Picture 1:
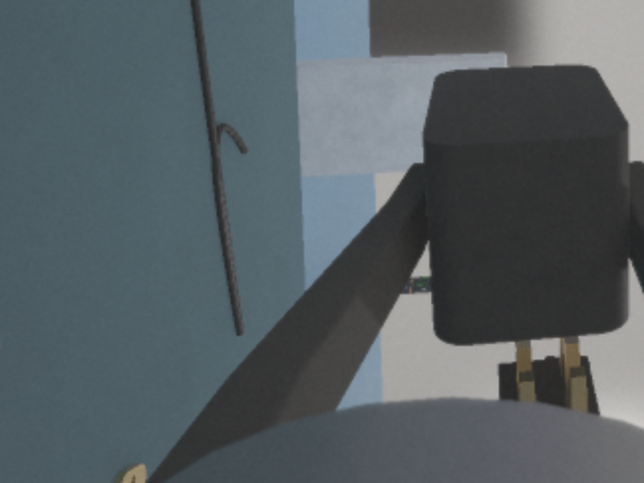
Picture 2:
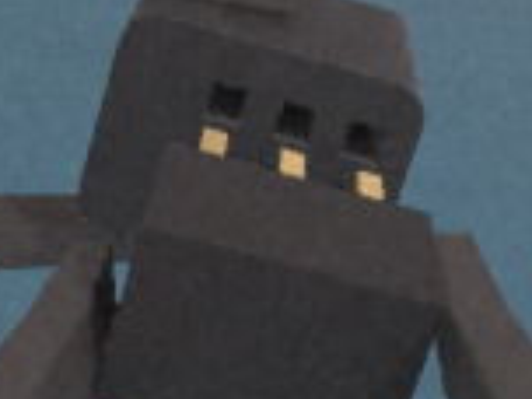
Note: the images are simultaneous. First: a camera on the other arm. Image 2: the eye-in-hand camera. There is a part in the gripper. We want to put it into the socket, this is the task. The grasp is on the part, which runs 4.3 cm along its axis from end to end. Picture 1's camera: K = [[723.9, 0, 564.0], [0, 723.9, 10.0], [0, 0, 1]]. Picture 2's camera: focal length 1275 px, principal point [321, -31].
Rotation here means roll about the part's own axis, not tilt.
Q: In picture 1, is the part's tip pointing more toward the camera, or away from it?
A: Toward
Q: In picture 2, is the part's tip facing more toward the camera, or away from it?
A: Away
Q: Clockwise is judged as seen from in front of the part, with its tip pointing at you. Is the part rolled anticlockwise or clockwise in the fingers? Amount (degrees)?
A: Anticlockwise, 18°
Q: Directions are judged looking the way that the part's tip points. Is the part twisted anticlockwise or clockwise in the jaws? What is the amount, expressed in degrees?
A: Clockwise, 18°
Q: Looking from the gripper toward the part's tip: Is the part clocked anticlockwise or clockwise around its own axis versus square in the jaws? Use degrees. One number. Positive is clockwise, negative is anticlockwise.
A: 18
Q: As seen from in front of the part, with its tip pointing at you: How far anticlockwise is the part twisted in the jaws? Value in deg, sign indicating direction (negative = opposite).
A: 18
